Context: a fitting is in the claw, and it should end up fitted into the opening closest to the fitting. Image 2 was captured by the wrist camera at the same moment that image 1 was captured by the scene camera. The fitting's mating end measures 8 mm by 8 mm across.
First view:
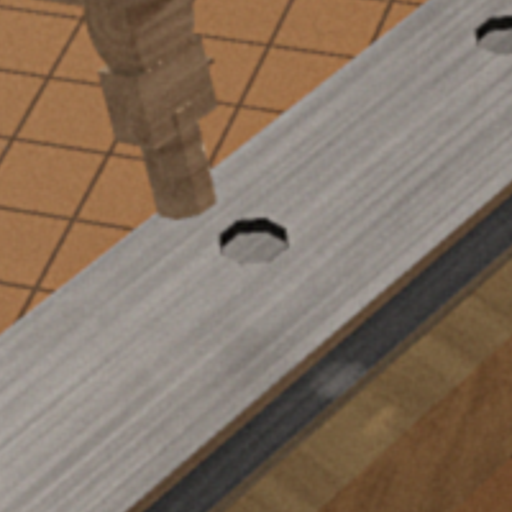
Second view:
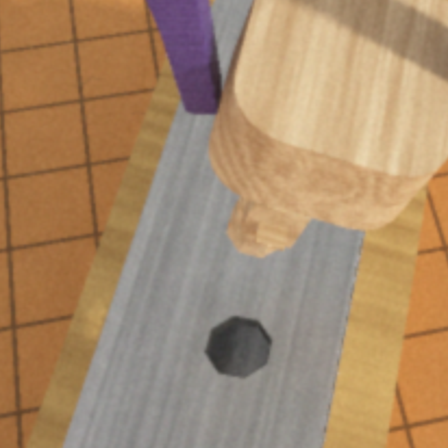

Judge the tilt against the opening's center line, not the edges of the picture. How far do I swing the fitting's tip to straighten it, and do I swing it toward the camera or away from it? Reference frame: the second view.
9°, toward the camera

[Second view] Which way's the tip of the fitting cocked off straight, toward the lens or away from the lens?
Away

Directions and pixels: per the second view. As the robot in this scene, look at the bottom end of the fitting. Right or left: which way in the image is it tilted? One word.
left

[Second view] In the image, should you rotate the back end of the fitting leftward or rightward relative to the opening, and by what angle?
Leftward, 13°

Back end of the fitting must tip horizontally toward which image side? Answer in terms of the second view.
Left

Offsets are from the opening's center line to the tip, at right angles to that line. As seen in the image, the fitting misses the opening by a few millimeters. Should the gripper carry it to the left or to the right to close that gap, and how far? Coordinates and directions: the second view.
To the left, 3.9 mm

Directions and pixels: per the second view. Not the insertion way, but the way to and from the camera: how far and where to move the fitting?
11.4 mm closer to the camera

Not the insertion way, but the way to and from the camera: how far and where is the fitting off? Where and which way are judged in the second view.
11.4 mm too far from the camera
